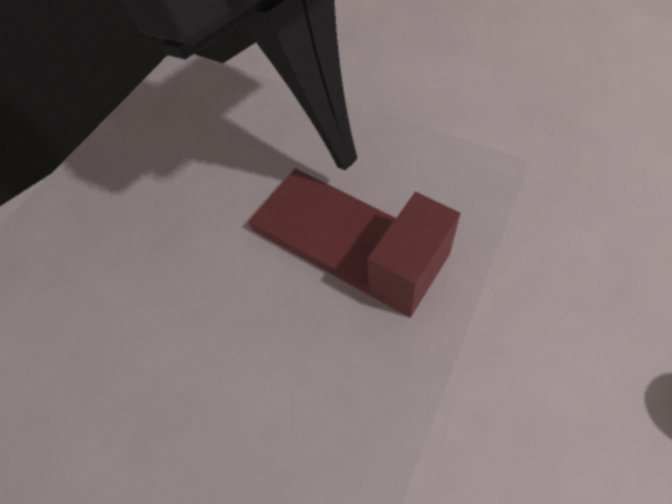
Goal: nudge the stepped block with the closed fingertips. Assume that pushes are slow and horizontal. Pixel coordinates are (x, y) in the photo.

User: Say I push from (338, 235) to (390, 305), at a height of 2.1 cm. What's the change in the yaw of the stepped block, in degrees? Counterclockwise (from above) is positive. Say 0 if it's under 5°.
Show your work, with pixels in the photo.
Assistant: In the photo, it goes mostly down.
The center of mass is at (375, 243).
The push's line passes left of the center of mass.
Pushing down, left of the center of mass, turns it counterclockwise.
Answer: 18
